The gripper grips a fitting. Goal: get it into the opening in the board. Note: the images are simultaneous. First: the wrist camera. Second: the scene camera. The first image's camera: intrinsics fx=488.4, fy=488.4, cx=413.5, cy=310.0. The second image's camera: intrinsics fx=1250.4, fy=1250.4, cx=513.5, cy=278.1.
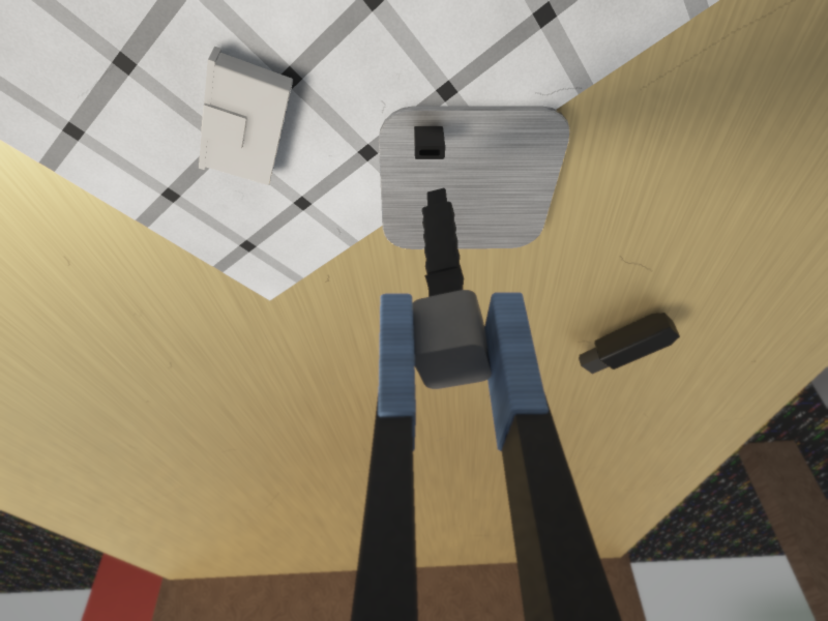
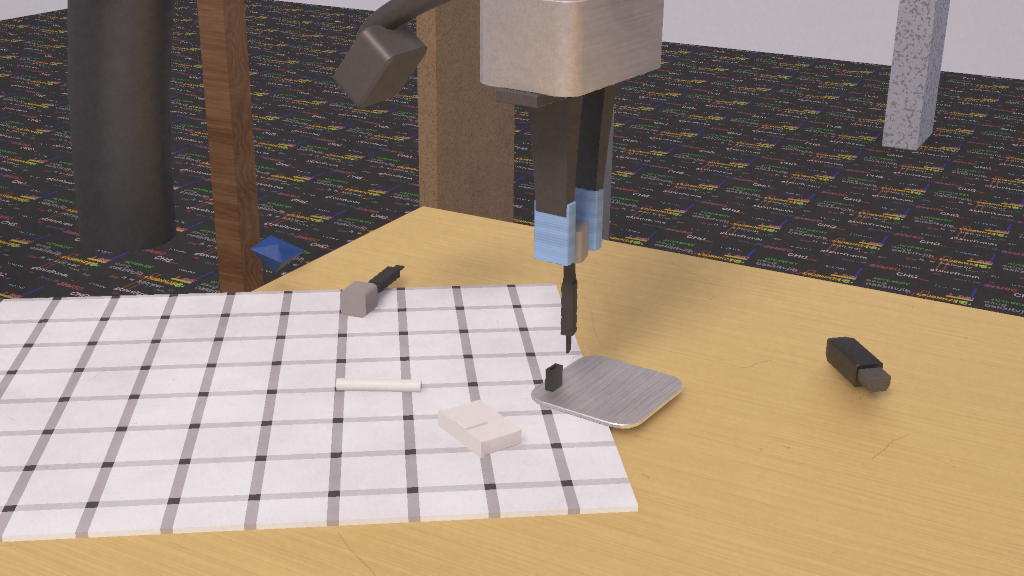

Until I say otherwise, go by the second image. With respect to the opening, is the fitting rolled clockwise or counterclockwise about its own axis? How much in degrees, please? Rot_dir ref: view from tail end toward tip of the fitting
17 degrees counterclockwise

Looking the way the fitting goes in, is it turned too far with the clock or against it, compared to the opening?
Against it

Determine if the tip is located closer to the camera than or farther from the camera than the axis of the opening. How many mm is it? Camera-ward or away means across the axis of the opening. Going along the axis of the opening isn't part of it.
2.4 mm closer

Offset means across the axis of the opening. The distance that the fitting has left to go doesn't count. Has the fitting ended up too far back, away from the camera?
No

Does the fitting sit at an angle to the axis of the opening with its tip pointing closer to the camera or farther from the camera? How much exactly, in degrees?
1 degree closer

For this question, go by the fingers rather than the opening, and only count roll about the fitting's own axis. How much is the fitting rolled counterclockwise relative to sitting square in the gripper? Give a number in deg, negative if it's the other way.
17
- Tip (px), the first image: (436, 191)
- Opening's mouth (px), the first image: (430, 152)
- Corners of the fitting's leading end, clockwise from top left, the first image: (426, 192), (445, 187), (446, 190), (427, 195)
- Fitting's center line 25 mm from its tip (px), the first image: (441, 241)
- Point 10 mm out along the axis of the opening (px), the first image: (431, 170)
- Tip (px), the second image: (568, 351)
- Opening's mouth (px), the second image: (554, 367)
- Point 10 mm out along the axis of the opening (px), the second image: (554, 350)
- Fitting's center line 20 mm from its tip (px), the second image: (568, 316)
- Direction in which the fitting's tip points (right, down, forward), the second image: [0.00, 0.94, 0.35]
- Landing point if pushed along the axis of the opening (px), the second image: (568, 369)
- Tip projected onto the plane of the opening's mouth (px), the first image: (434, 171)

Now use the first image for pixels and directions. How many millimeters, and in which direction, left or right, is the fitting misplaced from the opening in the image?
0.9 mm, right

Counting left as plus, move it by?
0.9 mm
